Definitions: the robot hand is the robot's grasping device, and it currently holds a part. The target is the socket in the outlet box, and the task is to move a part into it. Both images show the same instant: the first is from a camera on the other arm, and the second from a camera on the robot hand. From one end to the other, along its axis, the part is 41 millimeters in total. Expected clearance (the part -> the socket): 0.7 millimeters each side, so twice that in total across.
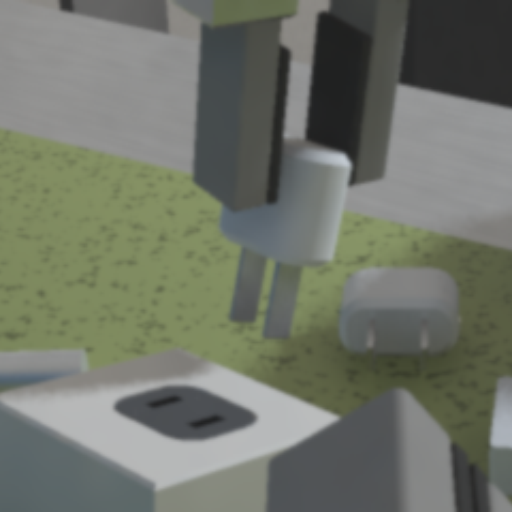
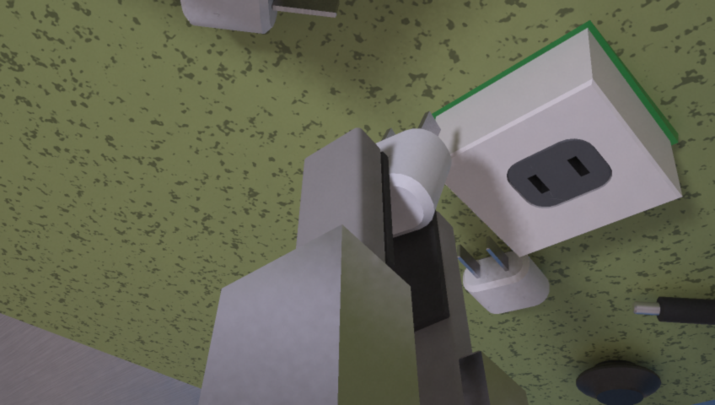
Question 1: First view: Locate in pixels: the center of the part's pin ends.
x=258, y=330
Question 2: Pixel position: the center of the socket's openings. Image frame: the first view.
x=185, y=411
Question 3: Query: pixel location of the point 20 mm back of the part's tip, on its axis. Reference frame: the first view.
x=275, y=240
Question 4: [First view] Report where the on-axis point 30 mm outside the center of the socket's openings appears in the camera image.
x=186, y=260
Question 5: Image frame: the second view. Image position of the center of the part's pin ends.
x=413, y=128
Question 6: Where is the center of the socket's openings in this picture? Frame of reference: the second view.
x=558, y=175
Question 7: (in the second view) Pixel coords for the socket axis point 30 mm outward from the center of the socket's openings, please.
x=560, y=256
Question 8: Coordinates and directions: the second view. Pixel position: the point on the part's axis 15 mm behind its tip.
x=400, y=157
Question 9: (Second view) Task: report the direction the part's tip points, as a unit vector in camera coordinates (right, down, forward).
[0.31, -0.58, 0.75]
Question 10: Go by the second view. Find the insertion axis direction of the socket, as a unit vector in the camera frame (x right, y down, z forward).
[0.20, -0.71, 0.67]
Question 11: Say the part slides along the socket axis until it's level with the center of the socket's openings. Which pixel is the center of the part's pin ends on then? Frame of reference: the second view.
x=415, y=122
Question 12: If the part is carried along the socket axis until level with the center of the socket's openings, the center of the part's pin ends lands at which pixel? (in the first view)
x=257, y=342
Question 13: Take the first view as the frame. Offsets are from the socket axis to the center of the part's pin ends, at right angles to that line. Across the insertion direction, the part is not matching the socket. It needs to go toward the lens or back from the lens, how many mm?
Toward the lens, 41.5 mm.
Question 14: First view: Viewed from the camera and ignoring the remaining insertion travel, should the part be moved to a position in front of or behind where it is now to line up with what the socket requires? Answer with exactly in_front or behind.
in_front
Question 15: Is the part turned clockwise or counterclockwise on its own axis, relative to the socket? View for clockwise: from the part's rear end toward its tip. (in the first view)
clockwise
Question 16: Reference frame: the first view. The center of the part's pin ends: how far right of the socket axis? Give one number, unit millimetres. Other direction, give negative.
14.6
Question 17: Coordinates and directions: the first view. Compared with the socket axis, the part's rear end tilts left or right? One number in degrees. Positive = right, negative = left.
9
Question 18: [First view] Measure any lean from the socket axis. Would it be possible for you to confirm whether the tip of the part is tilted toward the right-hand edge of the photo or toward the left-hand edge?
It is tilted toward the left-hand edge.
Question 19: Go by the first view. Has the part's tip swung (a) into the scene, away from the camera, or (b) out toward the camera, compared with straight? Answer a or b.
b
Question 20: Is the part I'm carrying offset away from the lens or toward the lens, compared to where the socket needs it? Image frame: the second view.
It's offset toward the lens.
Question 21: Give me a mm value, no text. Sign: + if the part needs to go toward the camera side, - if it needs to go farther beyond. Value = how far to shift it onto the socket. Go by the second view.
-16.2
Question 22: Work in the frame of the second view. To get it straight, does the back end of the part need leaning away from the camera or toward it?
Away from the camera
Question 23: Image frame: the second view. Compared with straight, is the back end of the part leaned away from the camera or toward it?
Toward the camera
